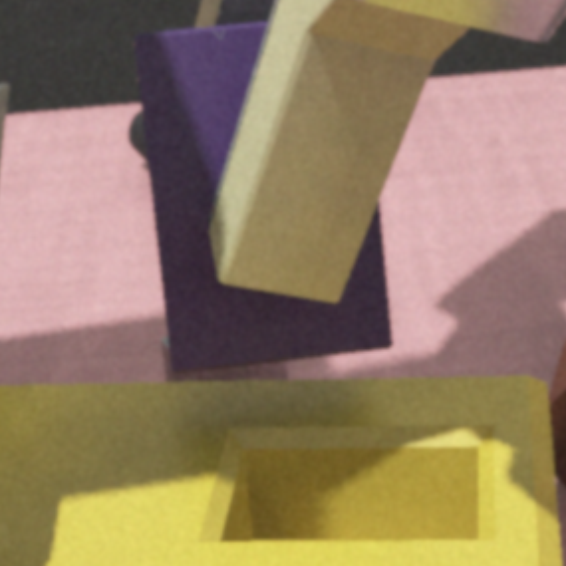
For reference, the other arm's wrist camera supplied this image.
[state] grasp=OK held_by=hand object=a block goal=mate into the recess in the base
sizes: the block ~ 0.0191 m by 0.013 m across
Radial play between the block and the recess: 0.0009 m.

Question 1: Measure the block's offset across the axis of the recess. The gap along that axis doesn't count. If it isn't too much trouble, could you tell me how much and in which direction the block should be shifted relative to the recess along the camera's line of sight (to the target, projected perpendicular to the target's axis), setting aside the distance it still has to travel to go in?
13.1 mm toward the camera
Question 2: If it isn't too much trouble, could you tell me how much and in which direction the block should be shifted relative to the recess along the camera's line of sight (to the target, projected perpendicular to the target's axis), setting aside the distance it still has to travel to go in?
13.1 mm toward the camera
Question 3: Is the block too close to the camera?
No.
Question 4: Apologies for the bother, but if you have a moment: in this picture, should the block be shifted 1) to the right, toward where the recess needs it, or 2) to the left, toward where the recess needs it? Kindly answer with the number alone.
1
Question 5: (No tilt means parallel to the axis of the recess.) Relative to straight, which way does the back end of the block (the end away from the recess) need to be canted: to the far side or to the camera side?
Camera side
